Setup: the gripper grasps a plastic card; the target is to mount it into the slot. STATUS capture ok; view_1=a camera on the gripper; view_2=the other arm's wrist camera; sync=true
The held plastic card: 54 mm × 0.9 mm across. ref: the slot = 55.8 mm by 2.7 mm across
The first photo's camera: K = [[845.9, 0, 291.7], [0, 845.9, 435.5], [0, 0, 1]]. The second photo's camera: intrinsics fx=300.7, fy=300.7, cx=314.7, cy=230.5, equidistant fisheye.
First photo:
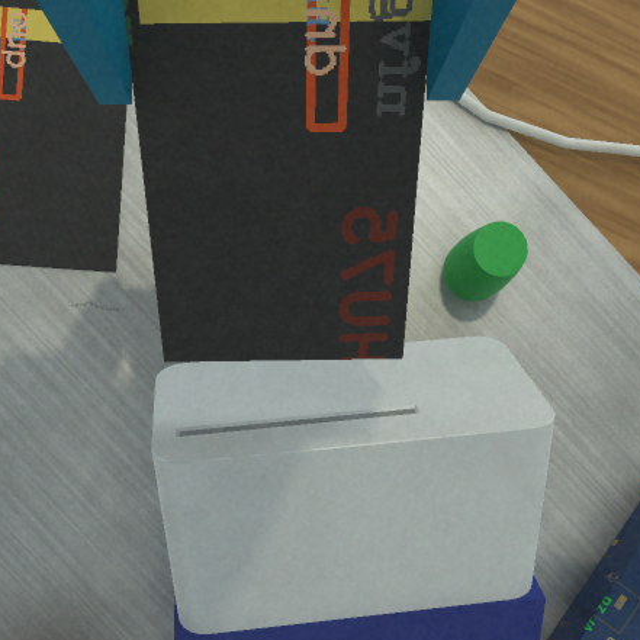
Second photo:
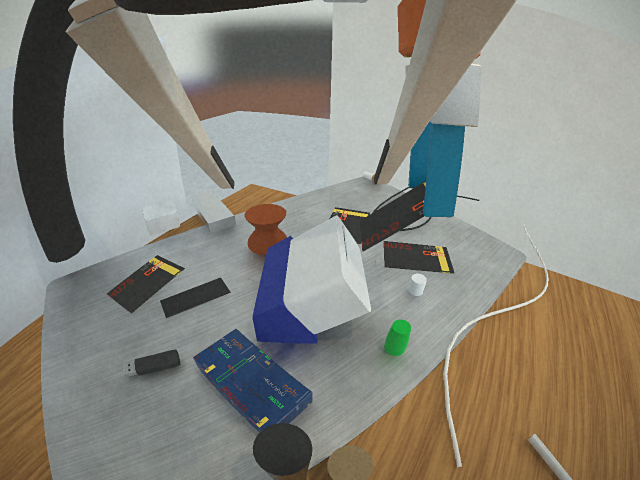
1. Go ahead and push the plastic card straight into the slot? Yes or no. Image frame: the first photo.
No. Tilt the plastic card's rear end 2° left and 4° to the far side, pivoting on its tip. Roll it 6° counterclockwise, as seen from its rear end. Move the plastic card 3 mm right and 2 mm to the near side. Then push it straight in.
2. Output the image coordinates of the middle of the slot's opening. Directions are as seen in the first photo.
(298, 420)
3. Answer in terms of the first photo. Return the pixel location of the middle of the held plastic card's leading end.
(283, 359)
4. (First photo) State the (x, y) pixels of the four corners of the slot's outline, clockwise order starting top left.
(178, 429), (414, 406), (416, 411), (178, 435)
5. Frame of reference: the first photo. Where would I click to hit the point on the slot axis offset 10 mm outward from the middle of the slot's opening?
(296, 382)
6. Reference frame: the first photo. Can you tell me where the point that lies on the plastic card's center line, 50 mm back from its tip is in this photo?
(280, 136)
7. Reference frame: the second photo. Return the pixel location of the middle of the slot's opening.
(345, 241)
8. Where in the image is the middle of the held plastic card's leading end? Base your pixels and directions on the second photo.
(361, 235)
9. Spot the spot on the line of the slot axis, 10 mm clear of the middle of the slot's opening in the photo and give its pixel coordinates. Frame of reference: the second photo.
(355, 236)
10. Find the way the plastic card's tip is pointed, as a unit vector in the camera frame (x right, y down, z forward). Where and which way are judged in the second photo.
[-0.79, 0.49, 0.35]
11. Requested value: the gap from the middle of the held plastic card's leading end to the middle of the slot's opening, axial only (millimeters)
15 mm
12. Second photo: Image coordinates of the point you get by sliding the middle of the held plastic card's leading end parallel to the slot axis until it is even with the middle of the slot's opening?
(346, 242)
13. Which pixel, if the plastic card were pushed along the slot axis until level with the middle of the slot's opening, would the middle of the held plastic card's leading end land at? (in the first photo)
(286, 416)
